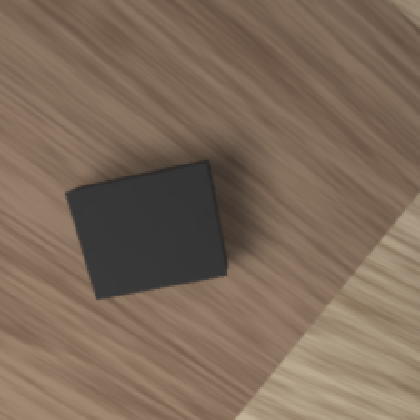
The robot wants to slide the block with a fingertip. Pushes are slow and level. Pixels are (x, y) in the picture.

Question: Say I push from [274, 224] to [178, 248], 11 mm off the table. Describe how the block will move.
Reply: It slides, and turns clockwise by about 15° (seen from above).
